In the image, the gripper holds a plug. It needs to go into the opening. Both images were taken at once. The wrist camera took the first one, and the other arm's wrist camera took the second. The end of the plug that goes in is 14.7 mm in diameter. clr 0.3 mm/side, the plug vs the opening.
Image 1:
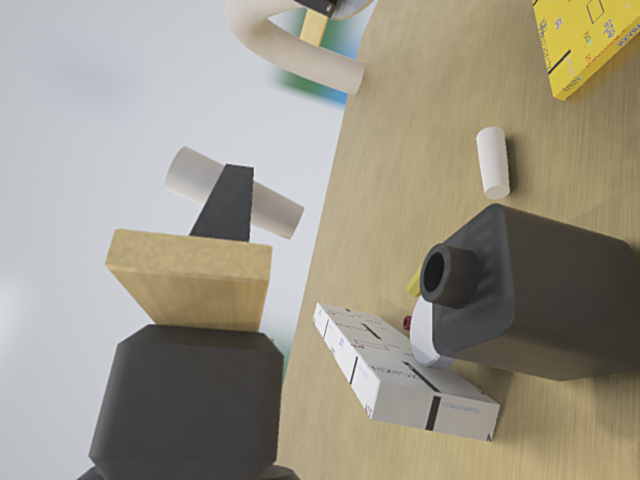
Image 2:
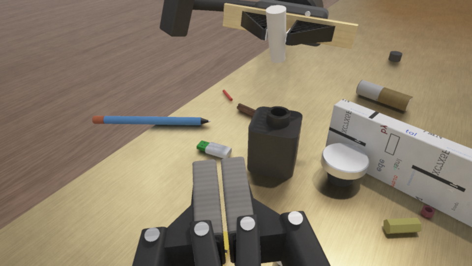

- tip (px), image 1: (296, 223)
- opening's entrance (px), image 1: (433, 272)
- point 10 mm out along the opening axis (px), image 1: (408, 265)
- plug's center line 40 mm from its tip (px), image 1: (186, 172)
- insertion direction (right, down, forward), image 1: [0.96, 0.25, 0.15]
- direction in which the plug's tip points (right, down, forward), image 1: [0.90, 0.41, 0.15]
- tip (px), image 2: (277, 59)
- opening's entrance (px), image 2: (278, 112)
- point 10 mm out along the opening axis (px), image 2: (279, 102)
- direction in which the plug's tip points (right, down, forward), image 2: [0.12, 0.73, 0.68]
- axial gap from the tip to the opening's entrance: 54.1 mm
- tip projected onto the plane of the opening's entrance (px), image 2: (273, 112)
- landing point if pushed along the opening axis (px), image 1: (439, 260)
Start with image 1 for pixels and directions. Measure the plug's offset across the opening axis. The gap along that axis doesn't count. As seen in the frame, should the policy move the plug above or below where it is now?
Below
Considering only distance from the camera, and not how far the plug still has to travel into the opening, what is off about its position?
It is too close to the camera
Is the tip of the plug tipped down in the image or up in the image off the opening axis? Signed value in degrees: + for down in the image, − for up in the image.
10
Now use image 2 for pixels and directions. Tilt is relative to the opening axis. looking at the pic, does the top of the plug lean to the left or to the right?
left
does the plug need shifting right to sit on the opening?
yes
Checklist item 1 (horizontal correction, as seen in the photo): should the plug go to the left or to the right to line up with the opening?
Right
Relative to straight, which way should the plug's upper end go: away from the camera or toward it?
Its upper end should go away from the camera.
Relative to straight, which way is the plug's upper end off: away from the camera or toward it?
Its upper end is off toward the camera.
